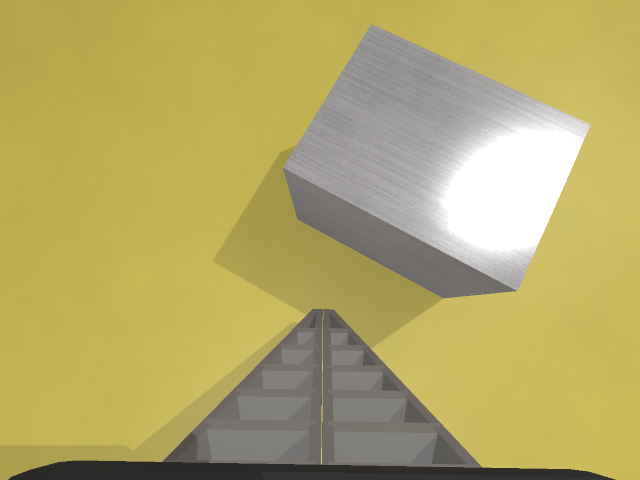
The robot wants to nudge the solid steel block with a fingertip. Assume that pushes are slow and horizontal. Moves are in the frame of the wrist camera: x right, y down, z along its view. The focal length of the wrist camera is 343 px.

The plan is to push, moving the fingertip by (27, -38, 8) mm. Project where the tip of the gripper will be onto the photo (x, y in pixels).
(389, 214)

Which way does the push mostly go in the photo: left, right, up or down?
up

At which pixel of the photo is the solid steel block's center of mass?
(413, 181)

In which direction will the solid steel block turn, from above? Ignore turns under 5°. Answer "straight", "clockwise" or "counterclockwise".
straight

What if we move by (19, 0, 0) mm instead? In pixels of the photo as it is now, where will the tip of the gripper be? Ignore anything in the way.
(374, 315)

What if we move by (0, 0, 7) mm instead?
(322, 311)

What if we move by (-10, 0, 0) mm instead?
(297, 314)

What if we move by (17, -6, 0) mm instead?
(368, 298)

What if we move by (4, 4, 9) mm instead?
(333, 321)
